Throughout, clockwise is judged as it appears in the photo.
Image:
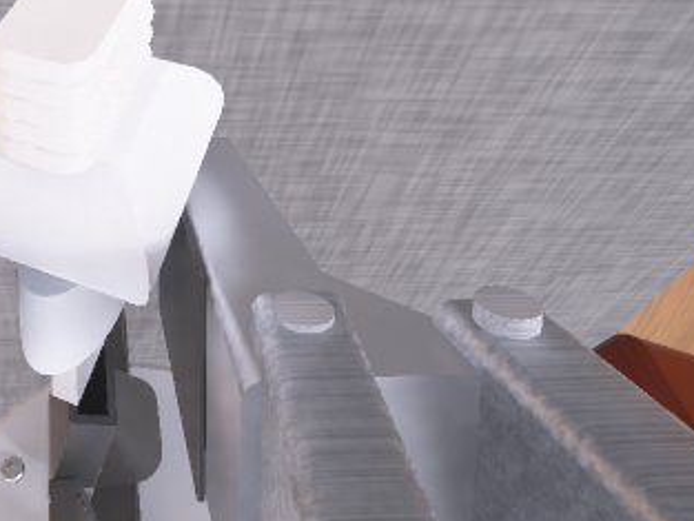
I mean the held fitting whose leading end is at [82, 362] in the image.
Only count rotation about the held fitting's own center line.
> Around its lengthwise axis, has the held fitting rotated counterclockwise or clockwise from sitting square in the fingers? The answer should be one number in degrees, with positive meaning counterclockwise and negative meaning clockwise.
-24
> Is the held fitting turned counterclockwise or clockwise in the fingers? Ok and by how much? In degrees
clockwise, 24°
